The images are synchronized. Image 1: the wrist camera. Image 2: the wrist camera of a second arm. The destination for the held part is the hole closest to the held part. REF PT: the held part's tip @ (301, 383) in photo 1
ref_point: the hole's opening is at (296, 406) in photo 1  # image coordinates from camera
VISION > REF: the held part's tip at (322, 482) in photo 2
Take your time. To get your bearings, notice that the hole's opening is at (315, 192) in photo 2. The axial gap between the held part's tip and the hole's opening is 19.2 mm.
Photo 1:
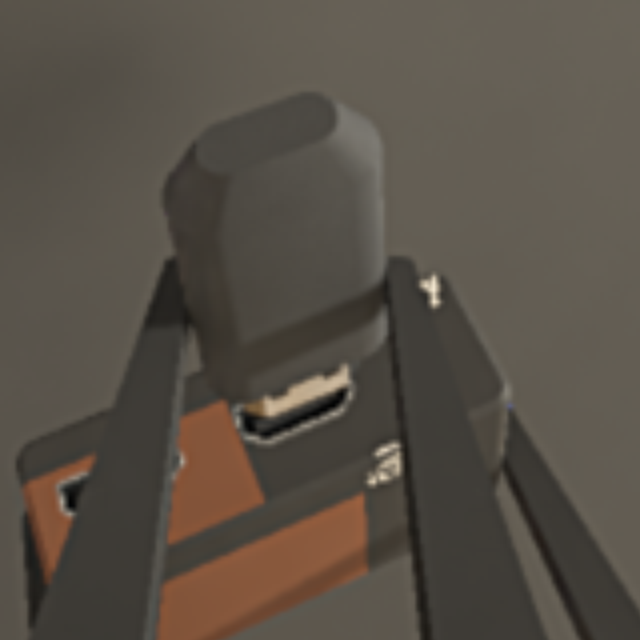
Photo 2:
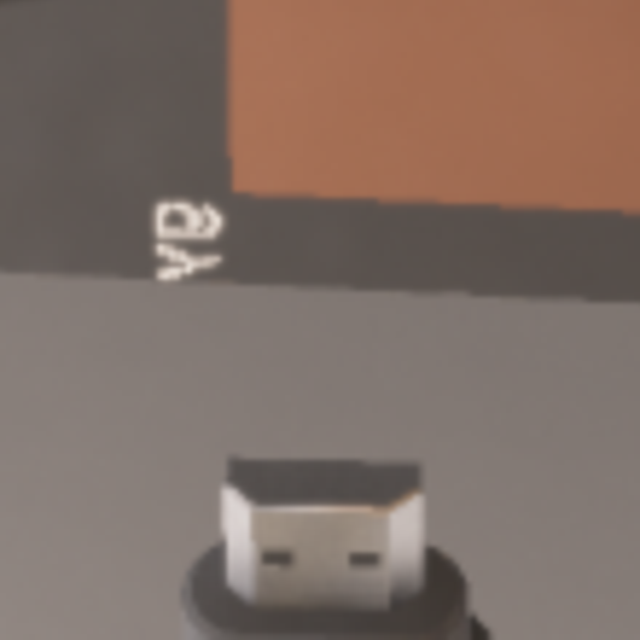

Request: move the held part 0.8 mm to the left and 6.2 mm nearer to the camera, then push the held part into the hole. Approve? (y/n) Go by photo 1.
No. That move goes the wrong way. Move the held part 0.8 mm to the left and 6.2 mm further from the camera. Then guide it straight in.

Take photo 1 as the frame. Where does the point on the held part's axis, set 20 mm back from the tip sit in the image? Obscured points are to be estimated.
(289, 297)

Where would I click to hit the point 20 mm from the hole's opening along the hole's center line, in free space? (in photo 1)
(288, 330)

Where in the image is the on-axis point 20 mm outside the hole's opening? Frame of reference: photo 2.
(316, 422)

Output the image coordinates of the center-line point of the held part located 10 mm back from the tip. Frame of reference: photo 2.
(325, 596)

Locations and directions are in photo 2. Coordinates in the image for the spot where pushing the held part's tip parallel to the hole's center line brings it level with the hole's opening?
(321, 255)

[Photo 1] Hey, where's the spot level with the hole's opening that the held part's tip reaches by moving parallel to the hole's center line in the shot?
(308, 454)
